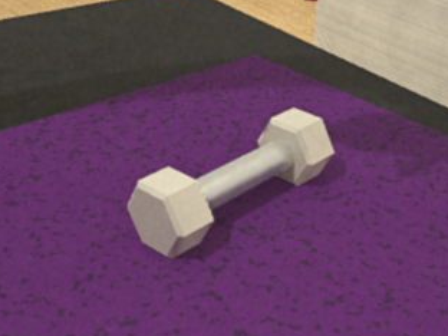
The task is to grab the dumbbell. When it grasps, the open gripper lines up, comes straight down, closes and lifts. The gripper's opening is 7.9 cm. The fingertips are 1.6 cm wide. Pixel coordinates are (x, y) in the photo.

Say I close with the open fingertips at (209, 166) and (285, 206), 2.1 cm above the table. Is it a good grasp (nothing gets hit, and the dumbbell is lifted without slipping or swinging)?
Yes
